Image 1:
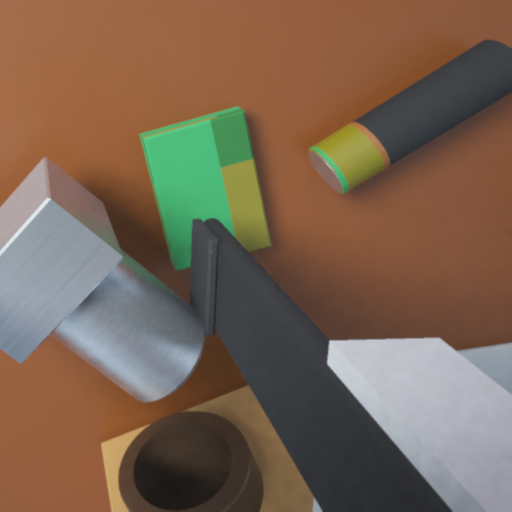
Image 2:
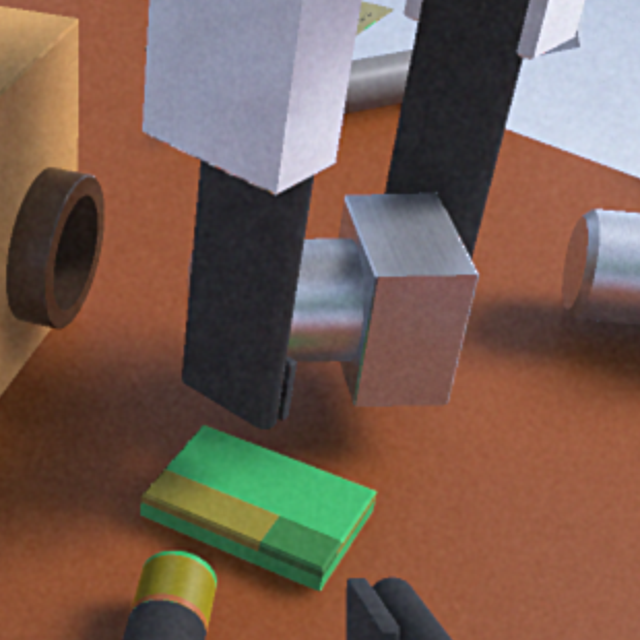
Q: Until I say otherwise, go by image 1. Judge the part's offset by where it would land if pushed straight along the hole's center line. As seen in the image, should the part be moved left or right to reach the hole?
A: Left
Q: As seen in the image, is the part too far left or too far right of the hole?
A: Too far right
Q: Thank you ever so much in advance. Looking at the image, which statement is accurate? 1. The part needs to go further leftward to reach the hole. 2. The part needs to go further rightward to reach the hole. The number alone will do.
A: 1
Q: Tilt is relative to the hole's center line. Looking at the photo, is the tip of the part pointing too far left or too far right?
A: It's pointing too far right.
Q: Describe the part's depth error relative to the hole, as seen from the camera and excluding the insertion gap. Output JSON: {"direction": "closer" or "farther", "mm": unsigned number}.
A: {"direction": "closer", "mm": 1.1}
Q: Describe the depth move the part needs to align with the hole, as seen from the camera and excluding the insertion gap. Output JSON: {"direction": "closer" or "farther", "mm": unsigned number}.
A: {"direction": "farther", "mm": 1.1}
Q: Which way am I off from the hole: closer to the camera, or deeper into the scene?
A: Closer to the camera.
